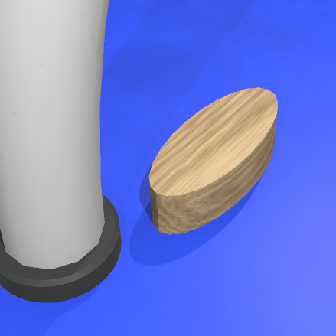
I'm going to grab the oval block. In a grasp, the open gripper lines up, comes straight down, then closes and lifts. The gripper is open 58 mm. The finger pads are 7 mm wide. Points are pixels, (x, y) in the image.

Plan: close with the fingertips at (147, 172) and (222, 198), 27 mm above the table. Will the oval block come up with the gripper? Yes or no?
Yes
